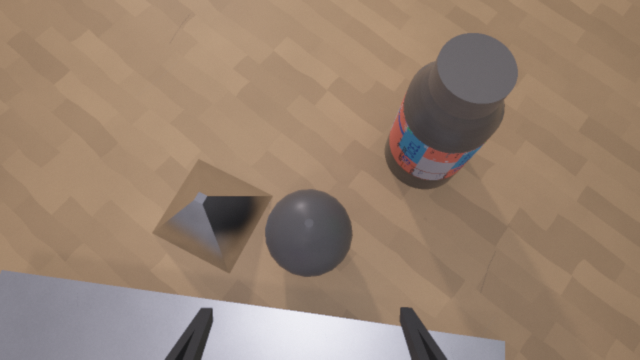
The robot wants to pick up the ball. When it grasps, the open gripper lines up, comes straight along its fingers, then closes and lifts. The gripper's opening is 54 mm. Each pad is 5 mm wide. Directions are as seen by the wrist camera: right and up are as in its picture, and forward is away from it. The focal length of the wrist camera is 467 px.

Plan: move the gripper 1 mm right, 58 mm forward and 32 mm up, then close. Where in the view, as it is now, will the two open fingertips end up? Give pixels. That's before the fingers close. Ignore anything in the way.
(247, 197) and (377, 197)

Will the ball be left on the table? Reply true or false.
true

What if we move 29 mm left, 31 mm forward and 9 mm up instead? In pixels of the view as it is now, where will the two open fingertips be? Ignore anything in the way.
(151, 265) and (303, 265)

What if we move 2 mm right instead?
(219, 314) and (406, 313)

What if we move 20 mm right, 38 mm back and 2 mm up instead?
(267, 358) and (526, 357)
